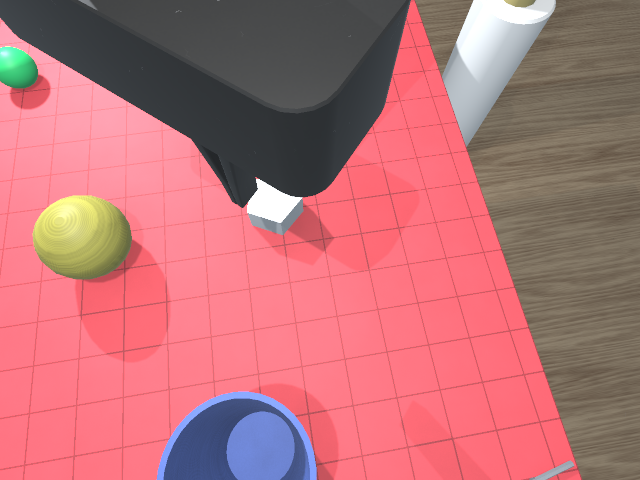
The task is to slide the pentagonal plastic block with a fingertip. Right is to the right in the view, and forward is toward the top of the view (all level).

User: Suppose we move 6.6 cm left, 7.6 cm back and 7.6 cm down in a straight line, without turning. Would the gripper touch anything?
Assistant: No.
